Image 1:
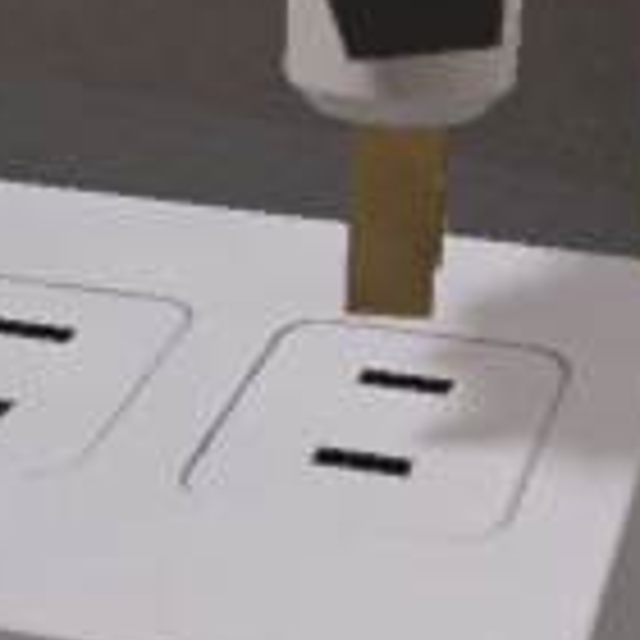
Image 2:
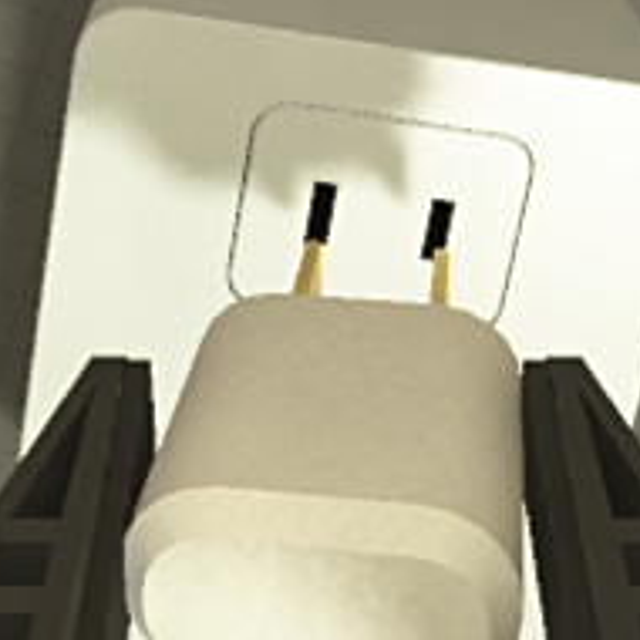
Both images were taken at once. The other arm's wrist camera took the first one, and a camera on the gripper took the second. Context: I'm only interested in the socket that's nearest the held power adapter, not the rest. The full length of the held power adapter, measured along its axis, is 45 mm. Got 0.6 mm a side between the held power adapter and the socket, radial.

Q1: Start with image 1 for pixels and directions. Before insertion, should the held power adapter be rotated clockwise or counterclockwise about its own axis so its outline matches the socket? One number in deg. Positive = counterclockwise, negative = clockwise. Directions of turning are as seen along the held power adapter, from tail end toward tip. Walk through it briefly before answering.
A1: Across its tip, its midline runs from [352, 288] to [437, 293]
Matched to the socket, that would run from [354, 286] to [436, 295]
So it's rolled about 10° counterclockwise
Answer: -10
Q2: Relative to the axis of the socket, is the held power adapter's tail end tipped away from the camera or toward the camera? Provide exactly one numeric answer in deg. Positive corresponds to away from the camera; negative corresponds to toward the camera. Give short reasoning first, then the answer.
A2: Tip at [395, 290]
10 mm back along its center line: [401, 160]
If it were straight, that would be at [397, 166]
The difference has a component of 8.2 px away from the camera
At about 5.34 px/mm, that's 8.2 / 5.34 = 1.5 mm
Its tail end leans asin(1.5 / 10) = 9° that way, so its tip points toward the camera
Answer: 9
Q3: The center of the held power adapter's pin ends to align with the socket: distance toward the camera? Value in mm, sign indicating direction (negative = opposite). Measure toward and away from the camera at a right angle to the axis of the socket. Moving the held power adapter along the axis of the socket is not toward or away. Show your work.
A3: Image 1: tip at [395, 290], socket at [384, 420]
Image 2: tip at [378, 272], socket at [379, 222]
Let g be the gap along the axis, d the offset away from image 1's camera, and s the offset to the right in image 1
s ≈ 0.6 mm
In image 1 it looks 9.6 mm out along the axis: 0.87 g + 0.49 d = 9.6
In image 2 it looks -0.7 mm across the axis (right is positive): -1.0 d + 0.03 s = -0.7
Solving: g = 10.6 mm, d = 0.7 mm
Answer: 0.7
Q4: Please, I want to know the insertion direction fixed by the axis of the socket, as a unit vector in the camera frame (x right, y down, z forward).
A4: [-0.02, 0.91, 0.41]
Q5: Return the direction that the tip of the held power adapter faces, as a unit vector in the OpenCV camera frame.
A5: [-0.05, 0.96, 0.27]
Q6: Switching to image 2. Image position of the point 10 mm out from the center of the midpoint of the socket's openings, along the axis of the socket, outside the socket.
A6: [385, 274]
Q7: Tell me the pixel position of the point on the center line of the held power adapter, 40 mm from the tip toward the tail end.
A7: [322, 569]
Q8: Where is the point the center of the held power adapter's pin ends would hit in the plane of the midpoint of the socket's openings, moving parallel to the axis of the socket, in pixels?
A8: [372, 217]
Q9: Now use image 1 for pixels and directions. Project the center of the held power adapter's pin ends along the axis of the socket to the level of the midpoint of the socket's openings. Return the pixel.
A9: [392, 416]
